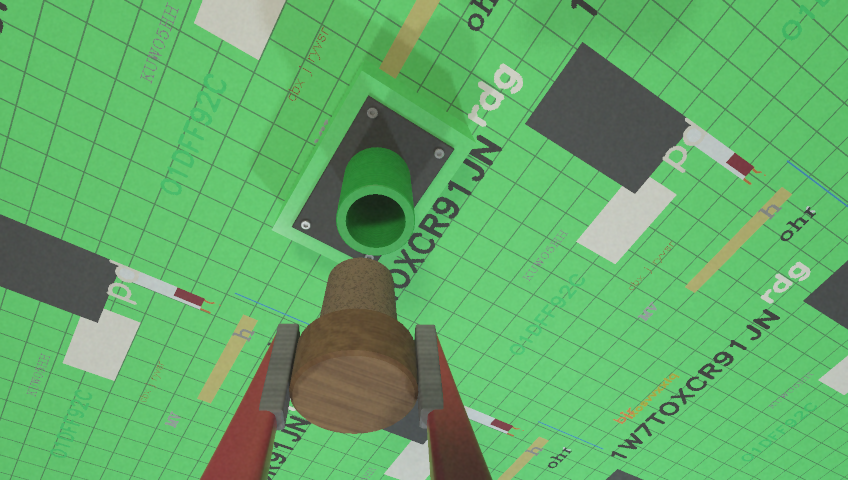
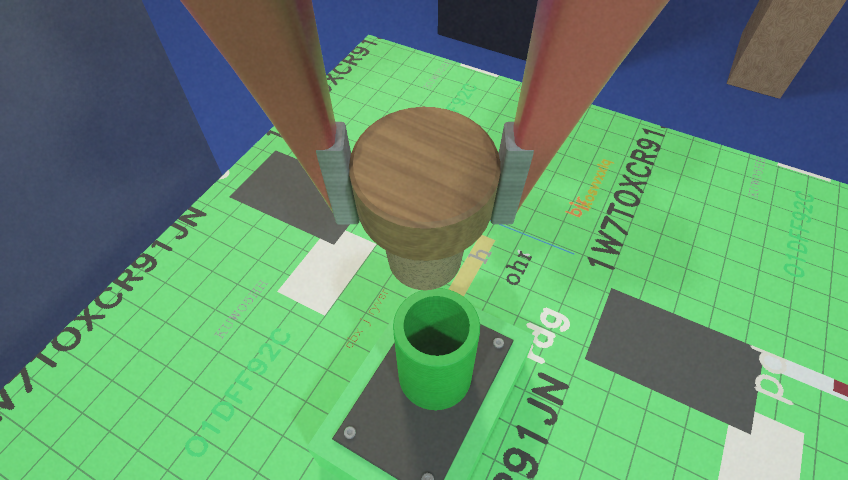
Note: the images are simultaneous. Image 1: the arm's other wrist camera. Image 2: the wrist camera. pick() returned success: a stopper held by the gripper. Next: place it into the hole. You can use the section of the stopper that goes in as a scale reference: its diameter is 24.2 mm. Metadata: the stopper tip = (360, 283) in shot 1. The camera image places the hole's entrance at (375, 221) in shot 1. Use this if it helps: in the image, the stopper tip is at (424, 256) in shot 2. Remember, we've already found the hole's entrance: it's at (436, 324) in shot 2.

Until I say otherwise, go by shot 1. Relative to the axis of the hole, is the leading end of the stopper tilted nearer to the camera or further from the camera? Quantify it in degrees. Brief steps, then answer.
Leading end at (360, 283)
30 mm back along its center line: (357, 351)
If it were straight, that would be at (356, 341)
The difference has a component of 10.2 px further from the camera
At about 2.75 px/mm, that's 10.2 / 2.75 = 3.7 mm
Its tail end leans asin(3.7 / 30) = 7° that way, so its leading end points nearer to the camera
Answer: 7° nearer

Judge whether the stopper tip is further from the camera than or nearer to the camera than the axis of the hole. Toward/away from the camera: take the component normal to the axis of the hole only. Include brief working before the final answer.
Shot 1: leading end at (360, 283), hole at (375, 221)
Shot 2: leading end at (424, 256), hole at (436, 324)
Let g be the gap along the axis, d the offset away from shot 1's camera, and s the offset to the right in shot 1
s ≈ -4.2 mm
In shot 1 it looks 21.0 mm out along the axis: 0.44 g + 0.9 d + 0.02 s = 21.0
In shot 2 it looks 20.1 mm out along the axis: 0.46 g - 0.89 d = 20.1
Solving: g = 45.7 mm, d = 1.1 mm
Answer: further
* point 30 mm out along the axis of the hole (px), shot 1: (374, 258)
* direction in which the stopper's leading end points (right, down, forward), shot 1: [-0.06, -0.58, 0.81]
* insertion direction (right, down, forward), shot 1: [-0.07, -0.48, 0.88]
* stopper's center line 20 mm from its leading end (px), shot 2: (424, 221)
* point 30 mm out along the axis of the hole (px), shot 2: (437, 282)
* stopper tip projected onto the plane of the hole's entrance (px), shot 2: (425, 326)
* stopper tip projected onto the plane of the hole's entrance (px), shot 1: (365, 223)

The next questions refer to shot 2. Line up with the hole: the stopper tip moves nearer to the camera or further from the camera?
further

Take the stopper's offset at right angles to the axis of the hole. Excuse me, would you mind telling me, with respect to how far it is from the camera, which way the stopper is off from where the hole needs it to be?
Too near the camera
